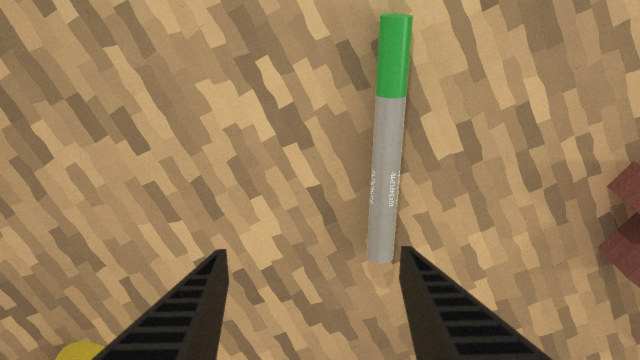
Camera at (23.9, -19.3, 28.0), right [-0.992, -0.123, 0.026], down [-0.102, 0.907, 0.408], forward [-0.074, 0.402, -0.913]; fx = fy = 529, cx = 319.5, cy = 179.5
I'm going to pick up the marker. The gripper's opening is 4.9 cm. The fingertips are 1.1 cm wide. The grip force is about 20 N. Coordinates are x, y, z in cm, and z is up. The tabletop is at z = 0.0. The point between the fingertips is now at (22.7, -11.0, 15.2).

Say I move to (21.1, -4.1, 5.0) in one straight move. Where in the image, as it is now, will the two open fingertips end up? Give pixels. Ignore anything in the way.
(278, 271) and (373, 269)

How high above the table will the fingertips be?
5.0 cm

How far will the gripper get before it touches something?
All the way

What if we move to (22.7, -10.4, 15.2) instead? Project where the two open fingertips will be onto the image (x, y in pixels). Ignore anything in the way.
(226, 283) and (396, 280)

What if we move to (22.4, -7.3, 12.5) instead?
(241, 312) and (377, 309)

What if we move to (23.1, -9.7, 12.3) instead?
(225, 250) and (367, 248)

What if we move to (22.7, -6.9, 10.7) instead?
(237, 290) and (362, 288)

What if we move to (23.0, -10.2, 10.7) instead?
(236, 216) and (369, 214)

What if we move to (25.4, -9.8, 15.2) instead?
(131, 293) and (300, 290)

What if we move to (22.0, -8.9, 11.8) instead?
(257, 263) and (393, 261)

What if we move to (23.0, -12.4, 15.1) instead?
(221, 222) and (398, 219)
